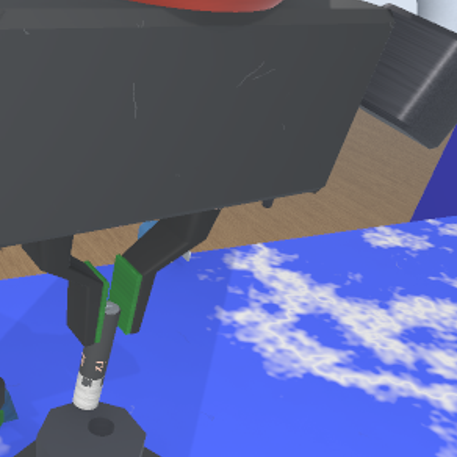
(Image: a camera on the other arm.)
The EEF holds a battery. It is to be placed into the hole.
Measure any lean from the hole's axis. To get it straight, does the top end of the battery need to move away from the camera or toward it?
Toward

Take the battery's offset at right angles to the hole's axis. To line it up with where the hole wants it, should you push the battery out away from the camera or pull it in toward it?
Pull in

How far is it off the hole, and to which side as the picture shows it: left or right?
7.5 mm to the left

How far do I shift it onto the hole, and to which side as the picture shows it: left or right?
7.5 mm to the right

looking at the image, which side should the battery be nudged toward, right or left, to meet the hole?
right

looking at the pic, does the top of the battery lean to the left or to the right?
right

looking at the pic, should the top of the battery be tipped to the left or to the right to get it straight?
left
